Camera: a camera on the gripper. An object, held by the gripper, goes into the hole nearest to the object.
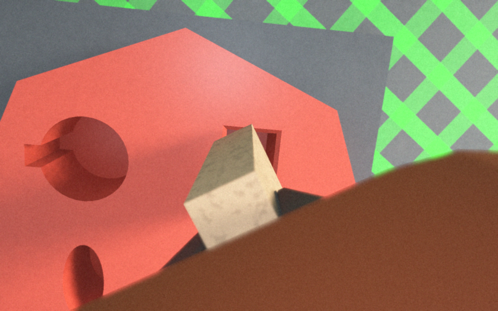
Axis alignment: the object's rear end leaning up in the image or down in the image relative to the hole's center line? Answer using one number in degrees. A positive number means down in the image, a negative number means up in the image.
-0.7

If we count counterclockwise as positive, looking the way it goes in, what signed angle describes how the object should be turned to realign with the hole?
-30.8°

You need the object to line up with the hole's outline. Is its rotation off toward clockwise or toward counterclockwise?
It's off toward counterclockwise.

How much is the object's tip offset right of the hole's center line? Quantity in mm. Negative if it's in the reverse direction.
0

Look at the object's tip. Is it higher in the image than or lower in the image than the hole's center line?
Higher

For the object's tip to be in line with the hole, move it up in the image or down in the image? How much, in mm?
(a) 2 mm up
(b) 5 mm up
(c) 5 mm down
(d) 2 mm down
c

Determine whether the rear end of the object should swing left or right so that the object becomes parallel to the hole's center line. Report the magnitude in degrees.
Right, 3.0°
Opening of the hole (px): [248, 172]
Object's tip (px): [249, 166]
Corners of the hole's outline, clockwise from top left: [226, 129], [277, 134], [268, 213], [220, 209]
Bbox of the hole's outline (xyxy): [220, 129, 277, 213]
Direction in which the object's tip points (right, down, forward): [0.00, -0.21, 0.98]
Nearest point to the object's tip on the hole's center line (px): [249, 177]
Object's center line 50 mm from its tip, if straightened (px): [257, 203]
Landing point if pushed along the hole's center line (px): [248, 162]
